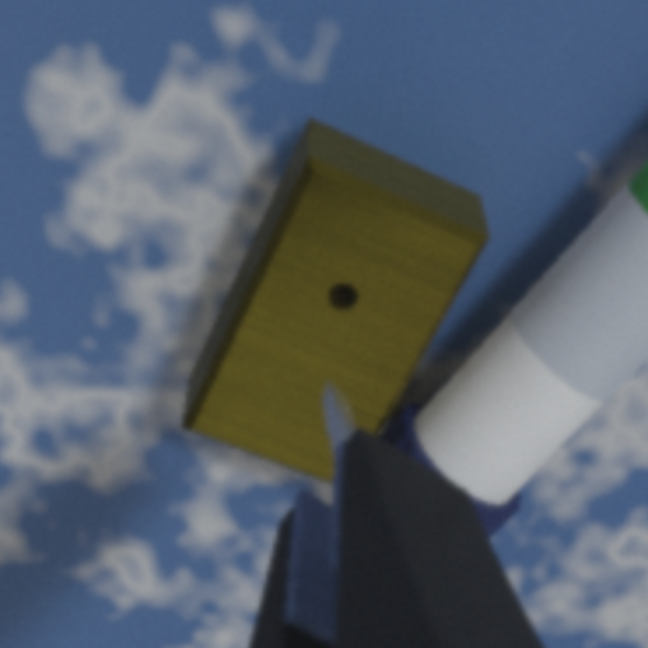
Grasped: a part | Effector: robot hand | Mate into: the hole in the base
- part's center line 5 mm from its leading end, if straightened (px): [329, 408]
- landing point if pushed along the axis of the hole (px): [328, 294]
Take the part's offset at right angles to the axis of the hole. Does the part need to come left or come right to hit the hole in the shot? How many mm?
Right, 2 mm
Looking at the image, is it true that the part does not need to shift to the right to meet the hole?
No
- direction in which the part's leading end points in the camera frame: [-0.17, -0.62, 0.76]
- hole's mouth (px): [343, 296]
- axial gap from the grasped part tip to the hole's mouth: 18 mm
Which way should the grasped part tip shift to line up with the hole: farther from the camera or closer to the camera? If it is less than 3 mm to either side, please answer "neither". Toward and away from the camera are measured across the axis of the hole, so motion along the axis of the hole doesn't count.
neither
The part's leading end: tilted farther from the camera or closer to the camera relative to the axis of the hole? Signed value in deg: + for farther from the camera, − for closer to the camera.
-4
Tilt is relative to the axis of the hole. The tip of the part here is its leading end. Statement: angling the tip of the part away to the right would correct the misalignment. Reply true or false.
true
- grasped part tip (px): [329, 381]
